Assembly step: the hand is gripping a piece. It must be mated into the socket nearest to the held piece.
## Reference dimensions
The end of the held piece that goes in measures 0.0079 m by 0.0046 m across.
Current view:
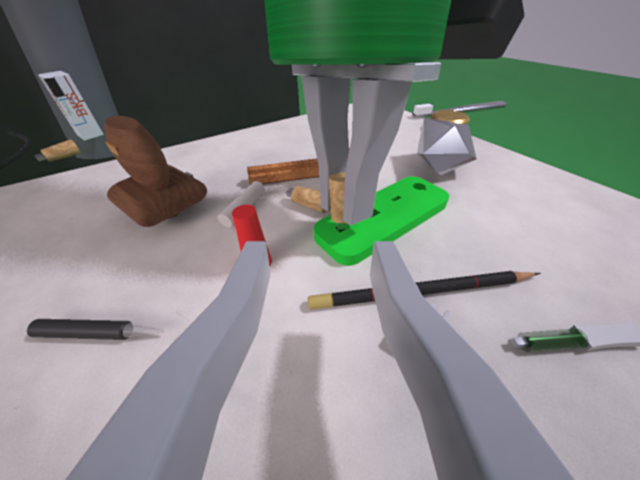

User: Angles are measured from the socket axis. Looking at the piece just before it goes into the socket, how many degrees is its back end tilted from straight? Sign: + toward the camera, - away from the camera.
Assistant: -9°
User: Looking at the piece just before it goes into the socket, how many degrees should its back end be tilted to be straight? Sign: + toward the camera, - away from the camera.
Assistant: +9°
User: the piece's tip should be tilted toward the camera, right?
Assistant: no
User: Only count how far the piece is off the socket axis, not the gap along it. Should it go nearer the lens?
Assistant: No
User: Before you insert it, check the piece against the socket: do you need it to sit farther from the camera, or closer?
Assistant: Farther
